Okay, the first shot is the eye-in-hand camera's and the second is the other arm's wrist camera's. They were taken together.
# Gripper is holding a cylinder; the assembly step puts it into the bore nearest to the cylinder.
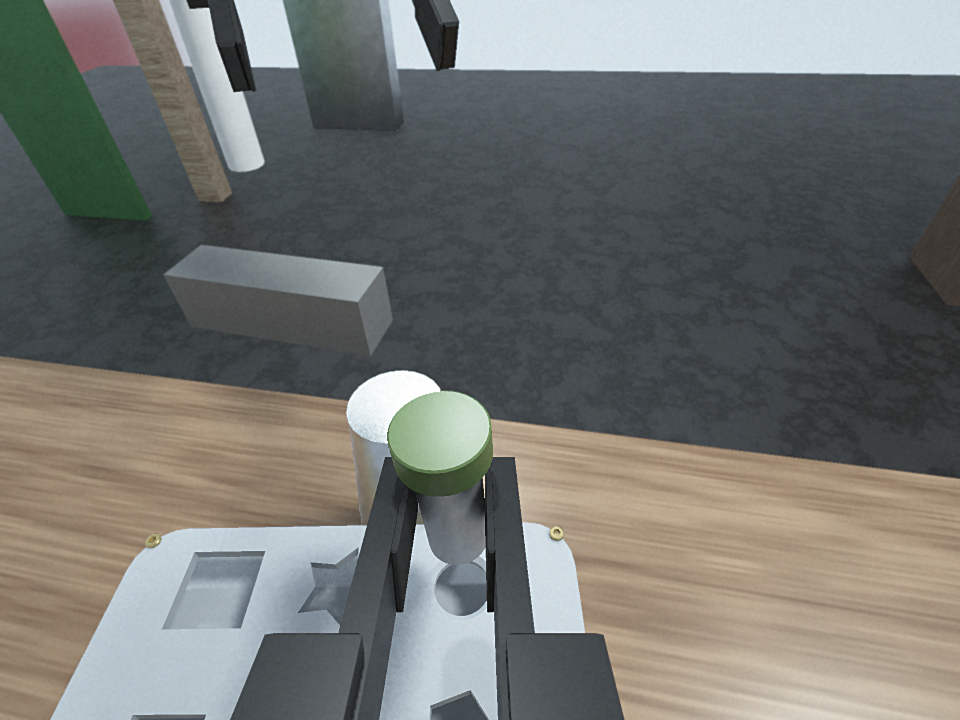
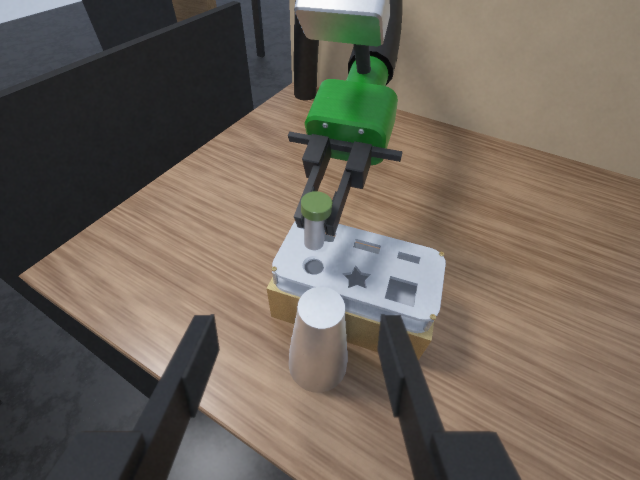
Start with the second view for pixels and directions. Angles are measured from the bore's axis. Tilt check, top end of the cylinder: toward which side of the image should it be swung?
Left
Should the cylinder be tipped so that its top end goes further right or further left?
left
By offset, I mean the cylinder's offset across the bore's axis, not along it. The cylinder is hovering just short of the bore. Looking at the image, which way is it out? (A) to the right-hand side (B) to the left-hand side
B
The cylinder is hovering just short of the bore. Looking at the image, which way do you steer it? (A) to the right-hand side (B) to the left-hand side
A
